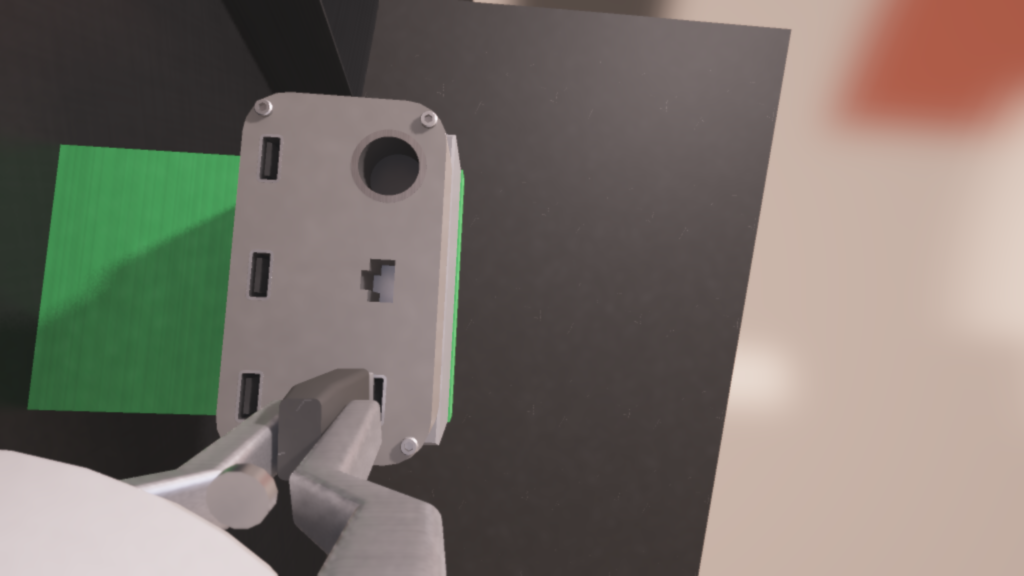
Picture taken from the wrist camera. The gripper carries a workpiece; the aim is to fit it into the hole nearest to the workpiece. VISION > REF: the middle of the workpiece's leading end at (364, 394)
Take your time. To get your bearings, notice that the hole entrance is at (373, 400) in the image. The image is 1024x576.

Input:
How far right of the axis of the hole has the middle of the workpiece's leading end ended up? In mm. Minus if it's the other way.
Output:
-1.7
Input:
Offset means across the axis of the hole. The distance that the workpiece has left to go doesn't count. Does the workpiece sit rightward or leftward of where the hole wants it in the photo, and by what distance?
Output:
Leftward, 1.7 mm
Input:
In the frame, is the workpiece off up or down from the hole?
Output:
up
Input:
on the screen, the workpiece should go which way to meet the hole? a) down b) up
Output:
a
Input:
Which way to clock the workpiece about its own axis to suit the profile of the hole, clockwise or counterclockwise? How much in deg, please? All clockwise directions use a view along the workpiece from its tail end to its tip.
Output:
Clockwise, 3 deg
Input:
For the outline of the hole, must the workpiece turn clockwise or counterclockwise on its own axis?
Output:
Clockwise
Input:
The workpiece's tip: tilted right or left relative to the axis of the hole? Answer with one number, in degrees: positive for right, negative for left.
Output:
1
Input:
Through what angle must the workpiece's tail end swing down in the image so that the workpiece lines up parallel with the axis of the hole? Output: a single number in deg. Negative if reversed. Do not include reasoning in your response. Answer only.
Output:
-2
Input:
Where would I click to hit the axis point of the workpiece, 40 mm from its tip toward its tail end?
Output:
(301, 437)
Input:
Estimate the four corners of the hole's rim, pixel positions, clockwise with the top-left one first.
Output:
(365, 377), (384, 377), (381, 423), (362, 423)
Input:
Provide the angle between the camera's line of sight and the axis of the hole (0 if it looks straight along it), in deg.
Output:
16 deg
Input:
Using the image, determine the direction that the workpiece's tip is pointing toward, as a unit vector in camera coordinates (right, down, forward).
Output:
[-0.04, 0.04, 1.00]
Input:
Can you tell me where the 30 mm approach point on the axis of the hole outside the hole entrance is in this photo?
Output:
(338, 425)
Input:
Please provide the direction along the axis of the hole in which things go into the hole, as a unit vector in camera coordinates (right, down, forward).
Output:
[-0.06, 0.08, 1.00]
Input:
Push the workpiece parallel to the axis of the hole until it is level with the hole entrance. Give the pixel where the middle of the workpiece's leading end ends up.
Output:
(367, 393)
